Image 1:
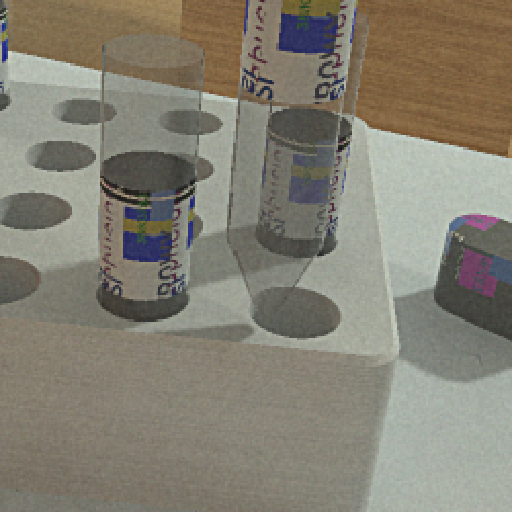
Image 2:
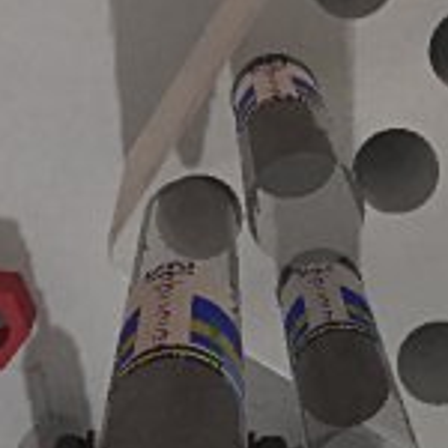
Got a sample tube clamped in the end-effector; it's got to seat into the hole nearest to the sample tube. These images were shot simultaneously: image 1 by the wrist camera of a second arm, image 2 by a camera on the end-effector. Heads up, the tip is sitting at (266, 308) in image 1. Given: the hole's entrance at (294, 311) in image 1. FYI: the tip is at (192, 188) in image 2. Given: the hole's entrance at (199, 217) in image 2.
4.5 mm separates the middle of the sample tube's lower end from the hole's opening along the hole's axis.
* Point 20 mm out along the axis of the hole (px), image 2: (199, 255)
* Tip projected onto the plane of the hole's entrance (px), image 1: (264, 323)
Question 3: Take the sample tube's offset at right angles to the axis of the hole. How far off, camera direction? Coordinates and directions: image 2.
10.1 mm too close to the camera.
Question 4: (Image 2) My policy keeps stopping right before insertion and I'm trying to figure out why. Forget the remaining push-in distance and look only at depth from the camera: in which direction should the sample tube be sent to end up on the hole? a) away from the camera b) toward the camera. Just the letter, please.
a
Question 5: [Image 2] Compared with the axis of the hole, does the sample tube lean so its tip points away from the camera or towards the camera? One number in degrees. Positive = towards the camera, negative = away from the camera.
-1.0
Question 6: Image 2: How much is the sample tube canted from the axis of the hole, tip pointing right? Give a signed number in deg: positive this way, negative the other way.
1.2
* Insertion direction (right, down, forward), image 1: [-0.07, 0.86, 0.50]
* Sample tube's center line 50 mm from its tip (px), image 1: (287, 127)
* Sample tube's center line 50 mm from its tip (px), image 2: (184, 290)
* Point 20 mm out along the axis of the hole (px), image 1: (303, 244)
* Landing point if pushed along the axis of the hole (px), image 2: (192, 181)
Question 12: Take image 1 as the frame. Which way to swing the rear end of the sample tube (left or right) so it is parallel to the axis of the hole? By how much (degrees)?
Right, 0.1 degrees
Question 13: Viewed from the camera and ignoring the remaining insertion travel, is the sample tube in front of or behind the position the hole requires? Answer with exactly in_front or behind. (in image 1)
in_front
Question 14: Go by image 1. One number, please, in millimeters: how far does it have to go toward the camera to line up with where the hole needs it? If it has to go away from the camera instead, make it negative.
-7.3 mm
